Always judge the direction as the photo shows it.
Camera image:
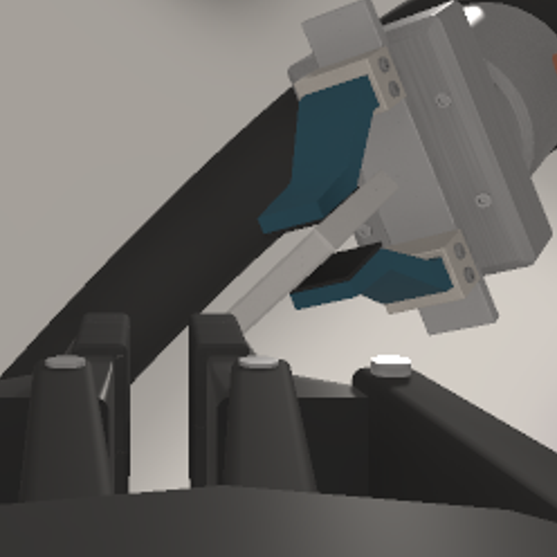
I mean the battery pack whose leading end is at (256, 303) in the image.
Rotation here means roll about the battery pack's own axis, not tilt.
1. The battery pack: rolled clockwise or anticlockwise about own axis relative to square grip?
Anticlockwise
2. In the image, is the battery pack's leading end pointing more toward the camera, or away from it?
Toward
